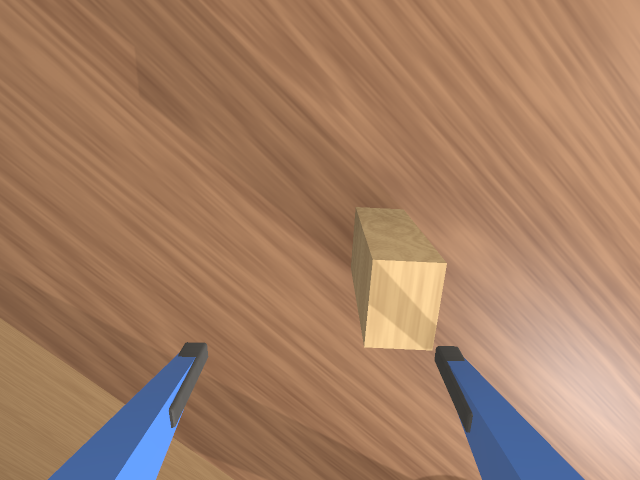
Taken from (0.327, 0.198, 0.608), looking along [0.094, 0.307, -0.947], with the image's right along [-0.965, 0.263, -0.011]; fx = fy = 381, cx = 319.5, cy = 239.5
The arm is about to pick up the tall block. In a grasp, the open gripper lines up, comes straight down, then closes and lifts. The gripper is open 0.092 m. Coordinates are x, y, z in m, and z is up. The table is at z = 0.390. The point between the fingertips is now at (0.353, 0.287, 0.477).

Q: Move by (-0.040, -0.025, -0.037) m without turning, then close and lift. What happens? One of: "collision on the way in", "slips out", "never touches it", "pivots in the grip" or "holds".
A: holds

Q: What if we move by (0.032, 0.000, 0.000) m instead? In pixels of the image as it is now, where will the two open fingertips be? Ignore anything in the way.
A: (135, 367) and (357, 370)

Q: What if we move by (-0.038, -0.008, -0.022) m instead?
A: (295, 286) and (502, 289)

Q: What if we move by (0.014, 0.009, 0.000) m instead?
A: (184, 374) and (405, 378)

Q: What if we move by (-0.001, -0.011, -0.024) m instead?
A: (215, 299) and (417, 302)

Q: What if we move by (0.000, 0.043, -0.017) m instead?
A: (249, 401) and (440, 404)

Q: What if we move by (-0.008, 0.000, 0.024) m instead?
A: (209, 387) and (477, 391)

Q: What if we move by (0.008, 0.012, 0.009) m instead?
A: (192, 393) and (425, 397)

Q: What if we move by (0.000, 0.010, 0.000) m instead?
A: (215, 369) and (438, 372)
